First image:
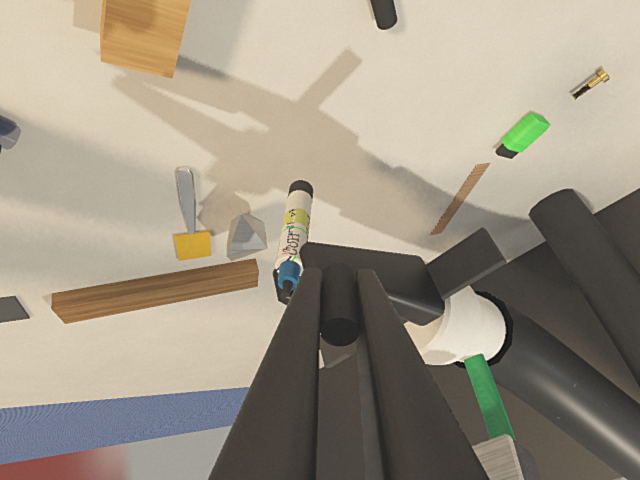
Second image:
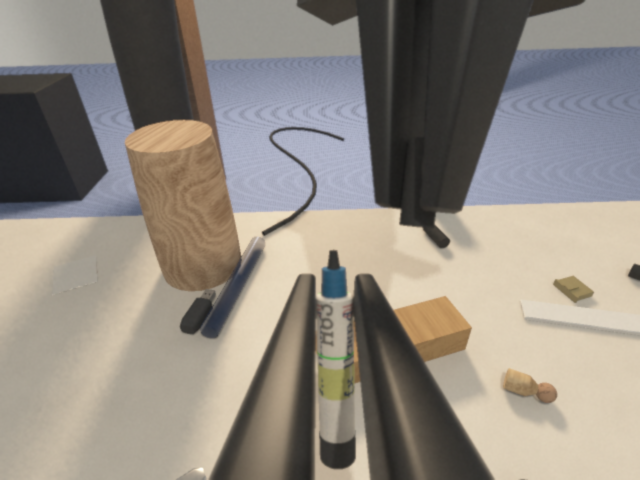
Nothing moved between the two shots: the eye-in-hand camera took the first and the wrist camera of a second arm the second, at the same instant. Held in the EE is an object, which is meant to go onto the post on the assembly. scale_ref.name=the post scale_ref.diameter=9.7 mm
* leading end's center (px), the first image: (337, 275)
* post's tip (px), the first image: (286, 294)
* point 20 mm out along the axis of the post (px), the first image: (280, 333)
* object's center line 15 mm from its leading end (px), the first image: (338, 301)
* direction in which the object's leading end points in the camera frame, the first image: [0.02, -0.52, 0.86]
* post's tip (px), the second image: (333, 250)
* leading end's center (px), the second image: (416, 226)
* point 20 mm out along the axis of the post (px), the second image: (332, 193)
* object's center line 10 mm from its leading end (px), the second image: (419, 198)
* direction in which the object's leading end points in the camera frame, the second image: [-0.10, 0.99, 0.08]
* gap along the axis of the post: 0.79 cm
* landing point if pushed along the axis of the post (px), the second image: (416, 249)
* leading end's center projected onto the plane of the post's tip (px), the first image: (337, 261)
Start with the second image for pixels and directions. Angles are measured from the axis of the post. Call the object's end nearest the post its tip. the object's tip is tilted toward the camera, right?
yes
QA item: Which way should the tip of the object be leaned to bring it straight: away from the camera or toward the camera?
The tip should be leaned 6° away from the camera.
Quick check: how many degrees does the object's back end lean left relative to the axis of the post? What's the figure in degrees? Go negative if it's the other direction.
-6
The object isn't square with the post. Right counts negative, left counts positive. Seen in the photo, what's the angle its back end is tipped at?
-6°
